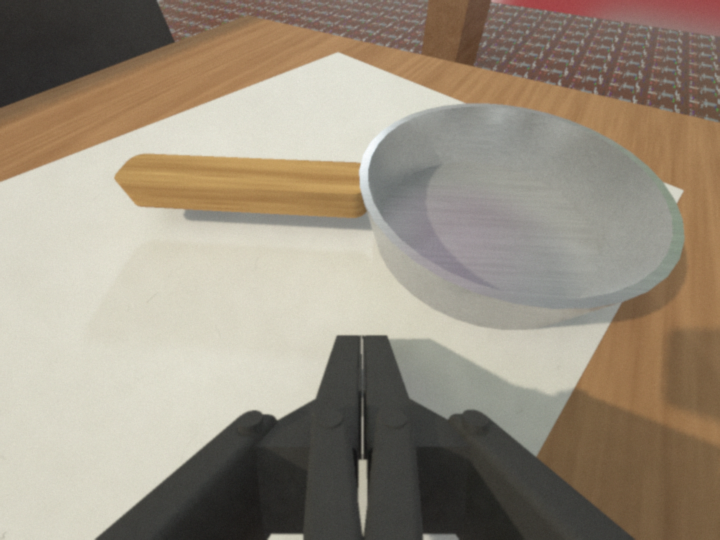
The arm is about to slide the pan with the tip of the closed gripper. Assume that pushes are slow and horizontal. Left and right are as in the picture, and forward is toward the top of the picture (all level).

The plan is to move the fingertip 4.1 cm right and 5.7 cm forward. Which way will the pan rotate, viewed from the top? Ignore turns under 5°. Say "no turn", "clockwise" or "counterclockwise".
no turn
